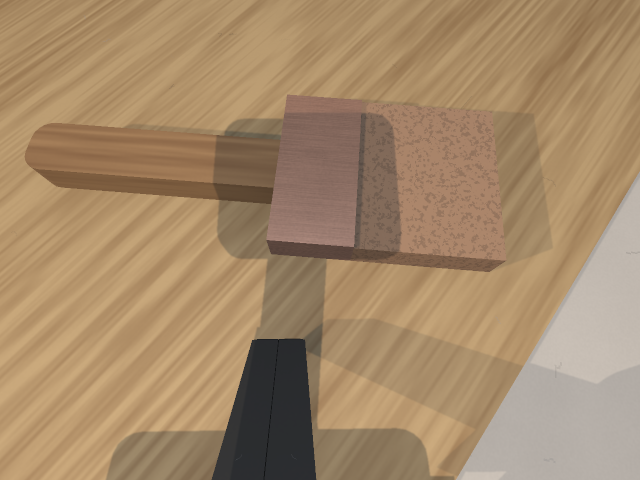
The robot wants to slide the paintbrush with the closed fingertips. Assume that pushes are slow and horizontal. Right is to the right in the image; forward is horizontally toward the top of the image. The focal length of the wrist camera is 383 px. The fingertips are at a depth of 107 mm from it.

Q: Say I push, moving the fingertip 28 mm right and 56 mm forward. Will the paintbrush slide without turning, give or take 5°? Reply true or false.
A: false

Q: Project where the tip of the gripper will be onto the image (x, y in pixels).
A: (369, 170)

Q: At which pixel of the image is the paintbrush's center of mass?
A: (307, 174)
